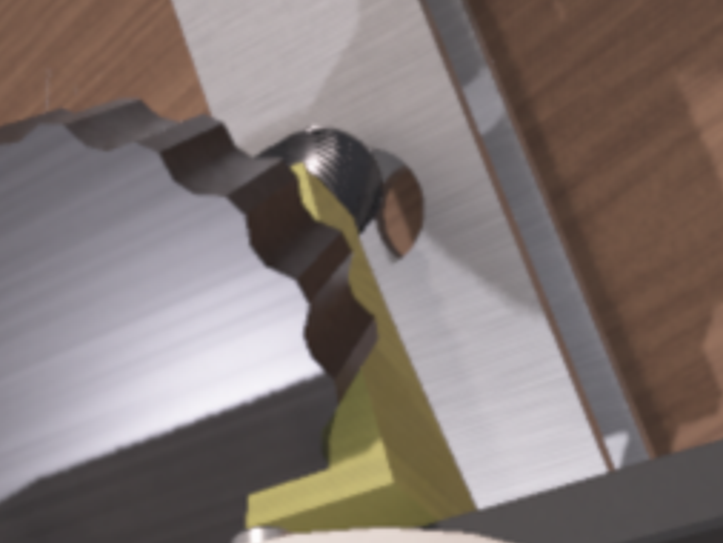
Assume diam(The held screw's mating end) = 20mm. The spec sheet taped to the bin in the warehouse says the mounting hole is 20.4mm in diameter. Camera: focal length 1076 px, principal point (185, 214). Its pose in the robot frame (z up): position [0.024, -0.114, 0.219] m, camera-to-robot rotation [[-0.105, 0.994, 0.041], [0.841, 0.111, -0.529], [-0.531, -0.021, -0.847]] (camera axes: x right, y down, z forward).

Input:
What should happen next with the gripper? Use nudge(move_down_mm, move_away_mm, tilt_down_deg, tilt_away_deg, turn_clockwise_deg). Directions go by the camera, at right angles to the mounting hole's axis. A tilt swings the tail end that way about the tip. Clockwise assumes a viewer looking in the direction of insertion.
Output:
nudge(3.5, -4.8, -13, 12, 0)

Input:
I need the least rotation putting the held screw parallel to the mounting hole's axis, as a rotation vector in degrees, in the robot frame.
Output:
[12, -13, 0]

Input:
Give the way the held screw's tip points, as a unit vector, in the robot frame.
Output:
[-0.23, -0.20, -0.95]

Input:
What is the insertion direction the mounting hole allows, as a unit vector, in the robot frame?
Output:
[0.00, 0.00, -1.00]
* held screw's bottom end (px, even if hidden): (324, 184)
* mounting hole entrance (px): (365, 209)
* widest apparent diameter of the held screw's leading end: 112 px
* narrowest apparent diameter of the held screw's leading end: 106 px
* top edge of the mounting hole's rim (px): (370, 147)
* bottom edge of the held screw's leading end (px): (322, 238)
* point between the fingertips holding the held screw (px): (195, 246)
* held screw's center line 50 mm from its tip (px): (223, 269)
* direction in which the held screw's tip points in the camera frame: [0.36, -0.23, 0.90]
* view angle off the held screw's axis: 18°
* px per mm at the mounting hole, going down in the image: 6.1
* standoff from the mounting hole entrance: 6 mm
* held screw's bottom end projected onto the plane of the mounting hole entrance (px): (340, 186)
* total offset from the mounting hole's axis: 6 mm
